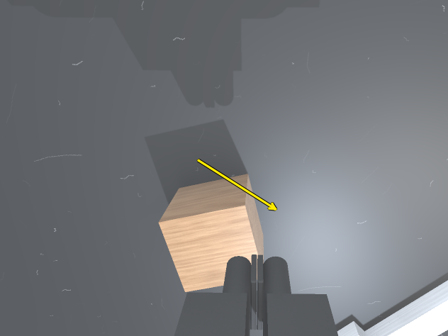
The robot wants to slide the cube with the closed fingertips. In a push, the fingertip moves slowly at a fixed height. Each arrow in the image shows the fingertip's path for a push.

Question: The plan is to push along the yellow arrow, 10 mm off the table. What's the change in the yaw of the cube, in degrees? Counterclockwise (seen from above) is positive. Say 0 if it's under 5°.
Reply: -24
